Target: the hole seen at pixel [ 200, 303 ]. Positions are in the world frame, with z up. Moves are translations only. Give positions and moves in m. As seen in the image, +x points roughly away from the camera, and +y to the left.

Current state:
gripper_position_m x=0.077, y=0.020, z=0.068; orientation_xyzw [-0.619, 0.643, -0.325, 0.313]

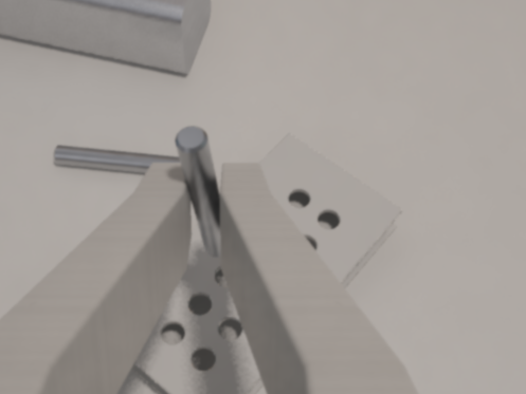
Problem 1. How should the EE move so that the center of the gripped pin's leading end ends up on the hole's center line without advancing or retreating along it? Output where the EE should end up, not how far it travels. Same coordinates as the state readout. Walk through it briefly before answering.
Now at x=0.077, y=0.020, z=0.068
Move by x=-0.003, y=0.006, z=0.000
x: 0.077 - 0.003 = 0.074
y: 0.020 + 0.006 = 0.026
z: 0.068 + 0.000 = 0.068
=> x=0.074, y=0.026, z=0.068
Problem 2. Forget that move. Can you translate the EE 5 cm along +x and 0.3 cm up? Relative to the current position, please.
x=0.050, y=0.000, z=0.003
